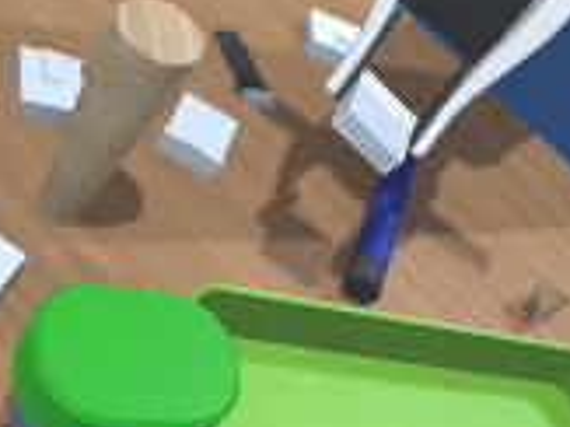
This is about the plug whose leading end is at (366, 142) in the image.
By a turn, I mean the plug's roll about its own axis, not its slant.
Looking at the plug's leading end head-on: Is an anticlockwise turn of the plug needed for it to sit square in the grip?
yes
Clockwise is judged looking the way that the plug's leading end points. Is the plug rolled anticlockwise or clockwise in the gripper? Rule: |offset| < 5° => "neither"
anticlockwise
